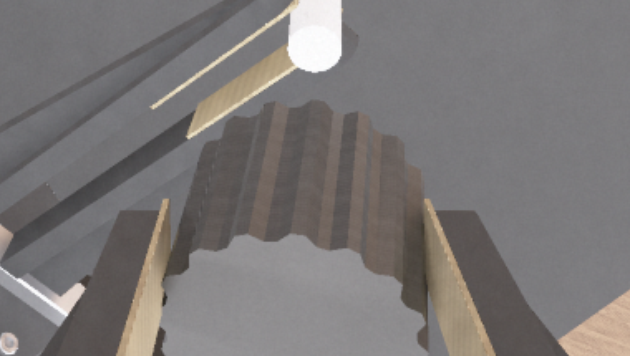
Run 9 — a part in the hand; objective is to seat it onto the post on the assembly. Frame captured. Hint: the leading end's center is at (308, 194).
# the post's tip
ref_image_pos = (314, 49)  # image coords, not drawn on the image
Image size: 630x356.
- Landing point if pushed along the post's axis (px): (312, 67)
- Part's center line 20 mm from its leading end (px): (291, 311)
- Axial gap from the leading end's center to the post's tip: 31.2 mm
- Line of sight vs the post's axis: 31.0°

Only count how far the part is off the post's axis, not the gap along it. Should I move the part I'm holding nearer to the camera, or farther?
I should move it nearer.

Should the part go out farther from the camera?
No
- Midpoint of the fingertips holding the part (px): (296, 235)
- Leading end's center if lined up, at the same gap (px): (311, 173)

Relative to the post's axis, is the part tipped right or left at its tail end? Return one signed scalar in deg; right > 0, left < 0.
-4.2

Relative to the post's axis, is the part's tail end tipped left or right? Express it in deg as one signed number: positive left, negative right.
4.2

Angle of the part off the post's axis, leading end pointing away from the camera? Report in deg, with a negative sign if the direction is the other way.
-1.7
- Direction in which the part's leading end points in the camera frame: [0.15, -0.49, 0.86]
